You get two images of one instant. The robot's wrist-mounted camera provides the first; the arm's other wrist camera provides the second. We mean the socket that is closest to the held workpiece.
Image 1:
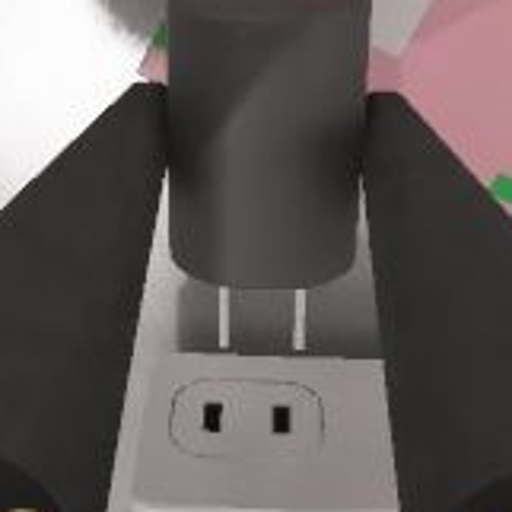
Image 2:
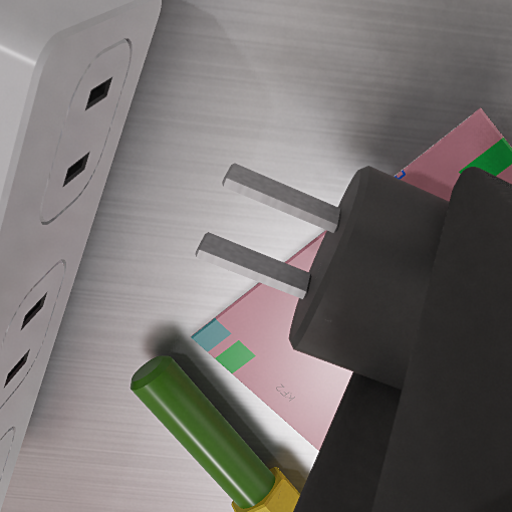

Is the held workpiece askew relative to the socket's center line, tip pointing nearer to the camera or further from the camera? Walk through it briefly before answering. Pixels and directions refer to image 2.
If it were straight, the held workpiece would be seen about 85° from end-on
It's seen about 87° from end-on
Its rear end leans 87 - 85 = 2° further from the camera, so its tip points nearer to the camera
Final answer: Nearer

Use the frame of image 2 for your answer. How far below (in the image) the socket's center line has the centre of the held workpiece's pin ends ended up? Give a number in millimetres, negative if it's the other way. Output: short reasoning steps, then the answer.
Tip at (212, 209), socket at (87, 132)
Gap along the axis ≈ 20.6 mm
Pushed straight in, it lands at (78, 149)
Its miss has a component of 19.6 px toward the bottom of the picture
Scale that way ≈ 6.83 px/mm
Offset = 19.6 / 6.83 = 2.9 mm
Final answer: 2.9

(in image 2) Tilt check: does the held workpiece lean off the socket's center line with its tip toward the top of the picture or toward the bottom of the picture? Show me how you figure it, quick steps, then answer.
Tip at (212, 209)
30 mm back along its center line: (393, 283)
If it were straight, that would be at (391, 289)
The difference has a component of 6.0 px toward the top of the picture
At about 6.22 px/mm, that's 6.0 / 6.22 = 1.0 mm
Its rear end leans asin(1.0 / 30) = 2° that way, so its tip points toward the bottom of the picture
Final answer: Down
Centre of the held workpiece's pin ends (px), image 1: (261, 339)
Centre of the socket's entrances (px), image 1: (247, 418)
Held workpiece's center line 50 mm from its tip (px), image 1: (267, 69)
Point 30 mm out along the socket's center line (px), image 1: (250, 288)
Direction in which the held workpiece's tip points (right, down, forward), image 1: [-0.05, 0.95, 0.29]
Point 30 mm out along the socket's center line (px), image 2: (278, 218)
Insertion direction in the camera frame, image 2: [-0.89, -0.40, -0.22]
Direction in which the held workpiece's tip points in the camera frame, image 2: [-0.89, -0.37, -0.25]
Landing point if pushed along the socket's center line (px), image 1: (258, 426)
